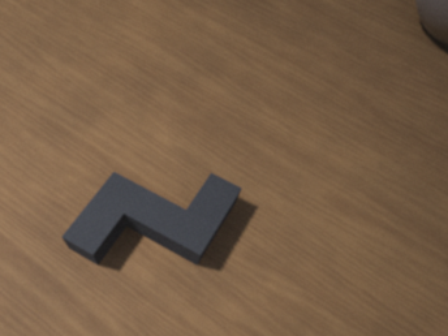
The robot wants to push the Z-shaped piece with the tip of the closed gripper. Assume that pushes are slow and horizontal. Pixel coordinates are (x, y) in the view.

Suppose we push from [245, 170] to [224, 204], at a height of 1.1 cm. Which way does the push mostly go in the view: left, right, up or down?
down

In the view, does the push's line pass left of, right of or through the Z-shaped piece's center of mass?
Right of it

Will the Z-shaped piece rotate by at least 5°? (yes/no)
yes
